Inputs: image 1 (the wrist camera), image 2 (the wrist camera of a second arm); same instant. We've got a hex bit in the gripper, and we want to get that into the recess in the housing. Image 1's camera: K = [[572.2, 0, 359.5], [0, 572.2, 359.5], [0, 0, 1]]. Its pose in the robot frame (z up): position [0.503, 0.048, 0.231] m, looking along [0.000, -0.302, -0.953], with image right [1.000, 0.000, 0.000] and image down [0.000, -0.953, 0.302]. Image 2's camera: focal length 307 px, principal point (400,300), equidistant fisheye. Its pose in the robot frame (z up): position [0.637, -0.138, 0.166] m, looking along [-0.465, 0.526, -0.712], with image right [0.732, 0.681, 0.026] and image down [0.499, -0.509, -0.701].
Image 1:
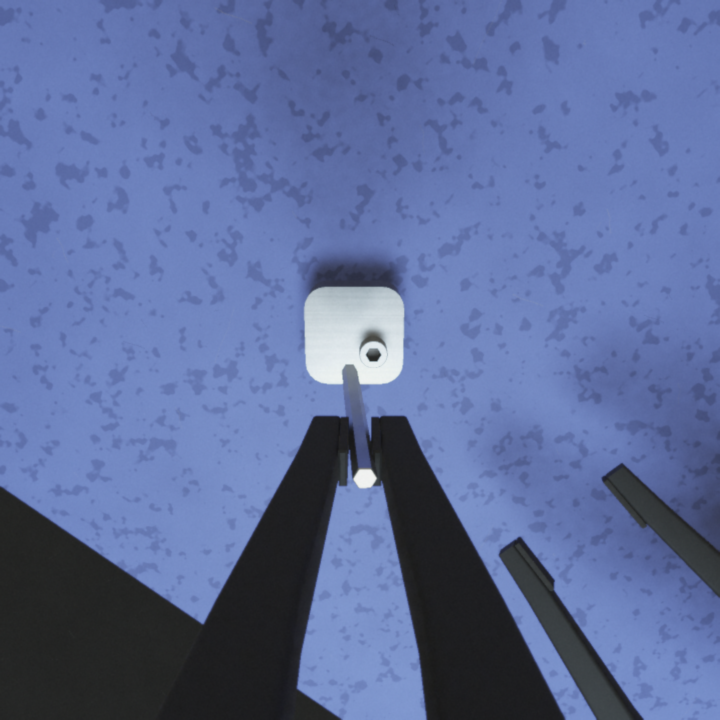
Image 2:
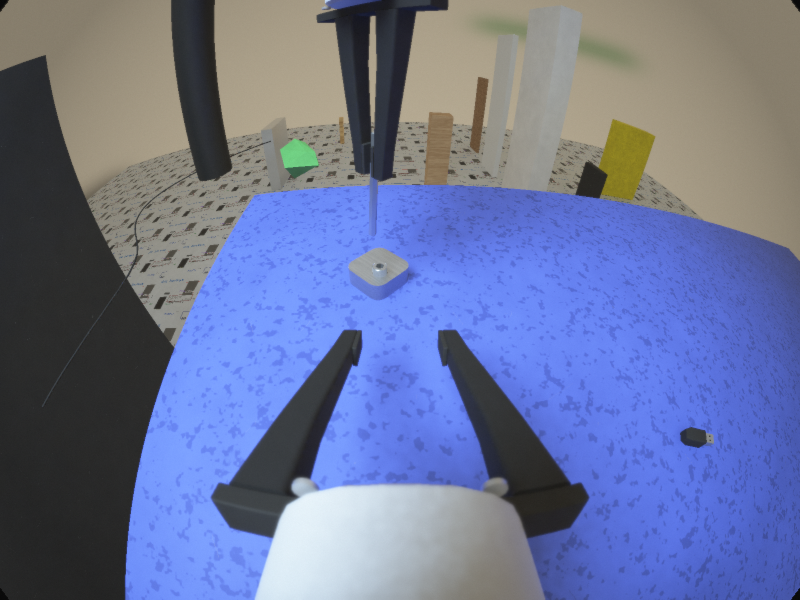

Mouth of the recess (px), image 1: (373,354)
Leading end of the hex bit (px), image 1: (349,370)
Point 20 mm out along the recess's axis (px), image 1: (374,371)
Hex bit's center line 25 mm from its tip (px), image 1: (353,396)
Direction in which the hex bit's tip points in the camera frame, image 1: [-0.06, -0.30, 0.95]
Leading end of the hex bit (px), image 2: (372,234)
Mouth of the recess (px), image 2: (379,265)
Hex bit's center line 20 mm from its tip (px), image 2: (373,210)
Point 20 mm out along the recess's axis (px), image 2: (379,244)
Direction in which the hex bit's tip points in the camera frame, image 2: [-0.08, 0.67, 0.74]
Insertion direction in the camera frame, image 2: [-0.03, 0.70, 0.71]
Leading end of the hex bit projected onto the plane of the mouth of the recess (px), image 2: (373,259)
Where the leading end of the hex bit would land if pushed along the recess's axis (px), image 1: (350,350)
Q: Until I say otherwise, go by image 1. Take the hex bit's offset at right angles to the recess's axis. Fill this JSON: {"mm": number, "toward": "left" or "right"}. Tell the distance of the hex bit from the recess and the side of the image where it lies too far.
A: {"mm": 8.8, "toward": "left"}
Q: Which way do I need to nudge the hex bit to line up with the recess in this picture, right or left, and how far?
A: Right, 8.8 mm
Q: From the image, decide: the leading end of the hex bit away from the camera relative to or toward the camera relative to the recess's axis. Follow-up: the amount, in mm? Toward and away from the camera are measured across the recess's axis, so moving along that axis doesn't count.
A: Toward, 1.8 mm
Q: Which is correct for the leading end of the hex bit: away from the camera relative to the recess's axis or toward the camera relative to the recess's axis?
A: Toward
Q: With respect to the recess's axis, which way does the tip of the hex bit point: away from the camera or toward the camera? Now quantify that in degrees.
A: 0°
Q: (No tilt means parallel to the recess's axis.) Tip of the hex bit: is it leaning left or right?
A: Left.
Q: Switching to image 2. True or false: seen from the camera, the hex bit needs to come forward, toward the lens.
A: True
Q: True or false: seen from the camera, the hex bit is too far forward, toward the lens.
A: False
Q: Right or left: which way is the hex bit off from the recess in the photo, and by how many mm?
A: Left, 4.7 mm
